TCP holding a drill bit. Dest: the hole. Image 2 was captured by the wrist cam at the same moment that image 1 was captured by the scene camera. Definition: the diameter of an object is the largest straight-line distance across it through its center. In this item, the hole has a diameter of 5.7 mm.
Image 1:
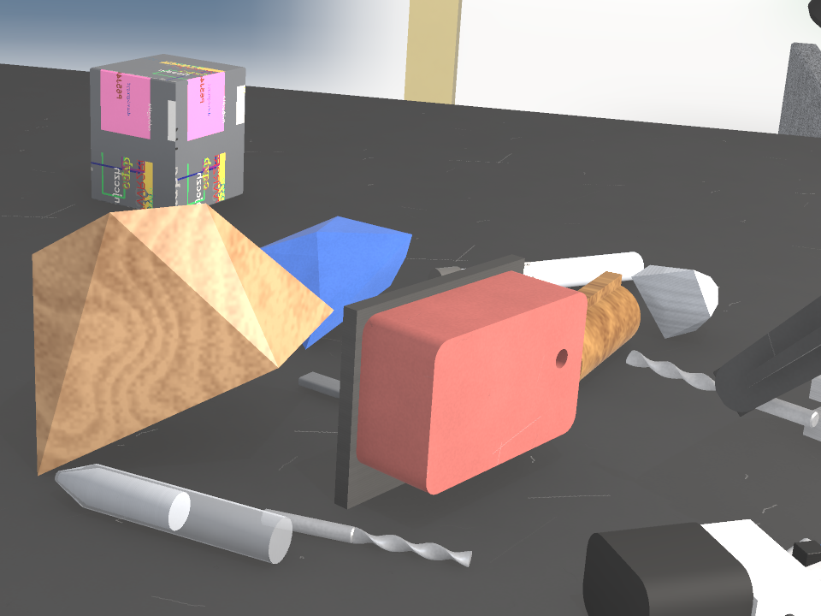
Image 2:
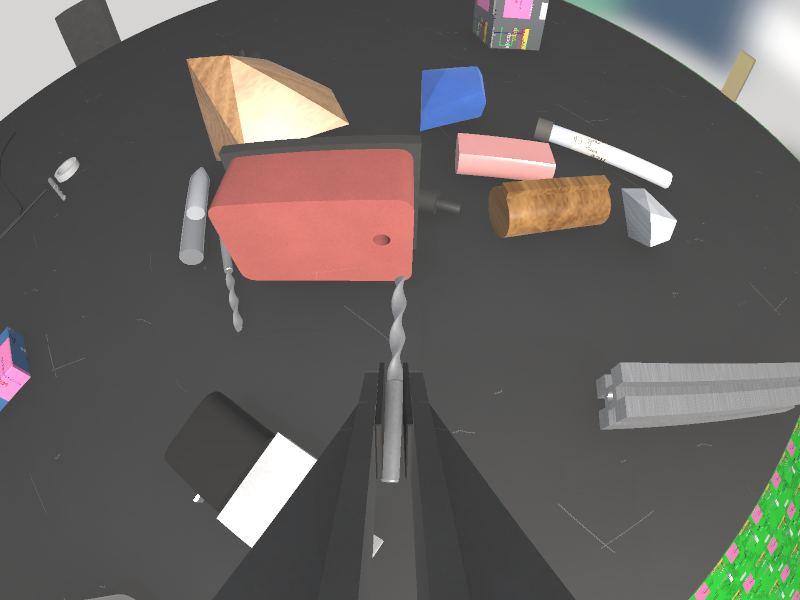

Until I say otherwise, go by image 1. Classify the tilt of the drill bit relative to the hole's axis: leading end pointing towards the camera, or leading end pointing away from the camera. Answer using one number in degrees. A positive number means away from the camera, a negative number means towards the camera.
1
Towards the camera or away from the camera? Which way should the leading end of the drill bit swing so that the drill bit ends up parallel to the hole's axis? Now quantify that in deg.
towards, 1°
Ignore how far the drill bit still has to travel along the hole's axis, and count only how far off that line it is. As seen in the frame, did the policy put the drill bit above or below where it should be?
Above
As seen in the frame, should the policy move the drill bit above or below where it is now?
Below
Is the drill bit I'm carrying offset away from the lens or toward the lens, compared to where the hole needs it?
It's offset away from the lens.
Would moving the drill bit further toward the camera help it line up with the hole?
Yes
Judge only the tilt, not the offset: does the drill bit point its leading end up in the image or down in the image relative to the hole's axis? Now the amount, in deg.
0°
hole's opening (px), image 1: [561, 358]
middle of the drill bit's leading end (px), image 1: [629, 356]
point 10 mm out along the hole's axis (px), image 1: [591, 368]
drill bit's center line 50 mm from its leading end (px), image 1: [792, 412]
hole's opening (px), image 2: [381, 240]
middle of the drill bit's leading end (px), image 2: [400, 278]
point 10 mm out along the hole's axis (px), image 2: [380, 264]
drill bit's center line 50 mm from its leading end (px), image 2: [391, 455]
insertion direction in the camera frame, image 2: [0.02, -0.86, 0.50]
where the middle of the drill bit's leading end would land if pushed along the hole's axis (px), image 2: [401, 231]
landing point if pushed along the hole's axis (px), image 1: [576, 338]
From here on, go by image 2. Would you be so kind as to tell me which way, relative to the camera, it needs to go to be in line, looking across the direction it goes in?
Away from the camera
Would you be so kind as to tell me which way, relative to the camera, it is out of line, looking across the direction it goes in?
Toward the camera
